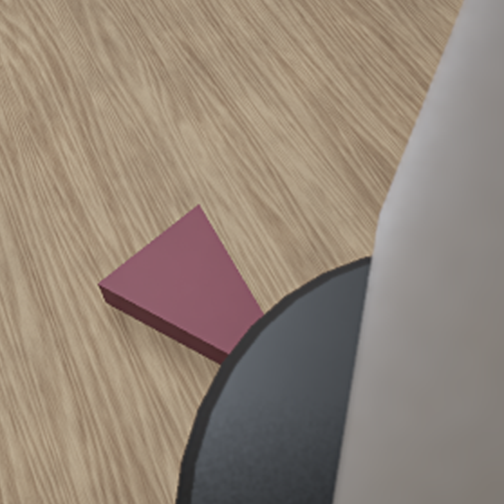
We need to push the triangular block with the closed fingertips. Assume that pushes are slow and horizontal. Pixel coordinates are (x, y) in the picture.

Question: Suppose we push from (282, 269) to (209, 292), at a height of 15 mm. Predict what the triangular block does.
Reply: It slides along with almost no turn.

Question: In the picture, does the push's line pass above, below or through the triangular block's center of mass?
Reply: Through it

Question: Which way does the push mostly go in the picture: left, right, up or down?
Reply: left
